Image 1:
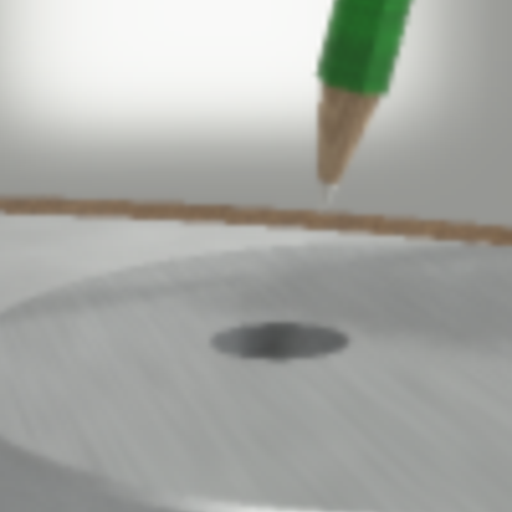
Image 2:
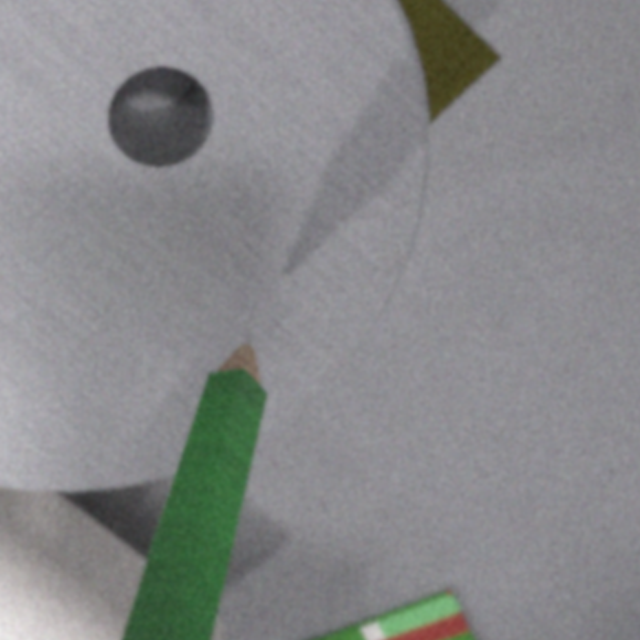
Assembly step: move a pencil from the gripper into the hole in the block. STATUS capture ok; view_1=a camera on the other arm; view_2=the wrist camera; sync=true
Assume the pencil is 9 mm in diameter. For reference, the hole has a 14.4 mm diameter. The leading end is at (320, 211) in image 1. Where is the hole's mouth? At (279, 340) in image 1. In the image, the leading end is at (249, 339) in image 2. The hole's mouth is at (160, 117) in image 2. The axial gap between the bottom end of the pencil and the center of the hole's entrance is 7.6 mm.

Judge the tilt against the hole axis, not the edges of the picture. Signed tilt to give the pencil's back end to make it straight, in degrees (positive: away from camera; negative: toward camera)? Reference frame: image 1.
+8°

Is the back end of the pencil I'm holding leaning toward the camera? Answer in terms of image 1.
Yes.

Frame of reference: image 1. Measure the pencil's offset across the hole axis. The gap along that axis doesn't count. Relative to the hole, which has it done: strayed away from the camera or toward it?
away

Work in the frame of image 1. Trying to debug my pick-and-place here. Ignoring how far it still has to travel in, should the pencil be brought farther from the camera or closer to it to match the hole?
Closer

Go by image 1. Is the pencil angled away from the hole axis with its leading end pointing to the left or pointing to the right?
left
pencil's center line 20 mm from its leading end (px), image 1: (358, 56)
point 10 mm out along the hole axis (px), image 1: (279, 245)
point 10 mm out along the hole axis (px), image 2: (165, 141)
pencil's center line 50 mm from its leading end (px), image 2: (189, 555)
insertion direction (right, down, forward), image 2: [0.05, -0.40, 0.92]
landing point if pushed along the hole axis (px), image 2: (242, 314)
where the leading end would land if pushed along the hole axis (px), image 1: (319, 272)

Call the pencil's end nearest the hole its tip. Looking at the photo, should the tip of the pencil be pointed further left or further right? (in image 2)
It should be pointed further left.

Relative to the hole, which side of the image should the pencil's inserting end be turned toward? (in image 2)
Left
